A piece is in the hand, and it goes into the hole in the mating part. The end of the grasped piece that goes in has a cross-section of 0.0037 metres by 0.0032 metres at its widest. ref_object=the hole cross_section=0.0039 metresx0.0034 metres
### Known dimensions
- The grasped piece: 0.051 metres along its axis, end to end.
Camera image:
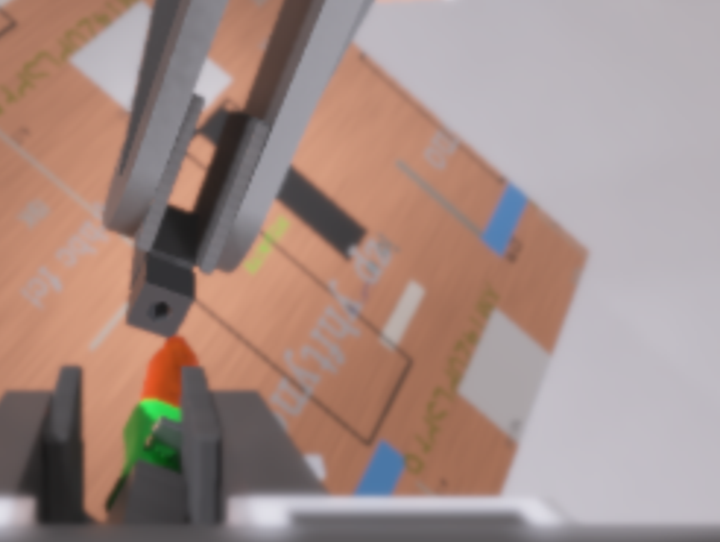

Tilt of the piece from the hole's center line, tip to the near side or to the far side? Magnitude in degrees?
Far side, 3.0 degrees
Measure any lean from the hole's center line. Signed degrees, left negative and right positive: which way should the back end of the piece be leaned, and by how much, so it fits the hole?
+5.2°
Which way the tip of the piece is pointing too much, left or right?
It points too much to the right.
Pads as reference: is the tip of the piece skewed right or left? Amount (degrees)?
Right, 8.9 degrees
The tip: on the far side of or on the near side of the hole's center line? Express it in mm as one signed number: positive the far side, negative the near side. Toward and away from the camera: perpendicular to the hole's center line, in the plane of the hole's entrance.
-18
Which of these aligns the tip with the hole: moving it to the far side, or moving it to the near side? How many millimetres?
Far side, 18 mm
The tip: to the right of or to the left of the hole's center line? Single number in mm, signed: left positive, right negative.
-3
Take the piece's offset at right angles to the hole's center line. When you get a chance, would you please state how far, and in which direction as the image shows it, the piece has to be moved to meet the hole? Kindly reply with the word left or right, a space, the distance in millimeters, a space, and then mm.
left 3 mm
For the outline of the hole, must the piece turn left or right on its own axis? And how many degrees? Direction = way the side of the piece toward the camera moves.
Can't tell exactly from this view: probably between 6.0 degrees left and 28.0 degrees right. A closer look or another angle would help.
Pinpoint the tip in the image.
(178, 340)
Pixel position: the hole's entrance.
(159, 312)
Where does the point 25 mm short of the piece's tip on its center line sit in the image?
(146, 495)
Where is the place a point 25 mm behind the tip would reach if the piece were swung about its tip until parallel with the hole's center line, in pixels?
(169, 507)
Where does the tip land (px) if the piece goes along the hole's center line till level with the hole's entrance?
(185, 201)
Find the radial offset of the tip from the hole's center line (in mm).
19 mm
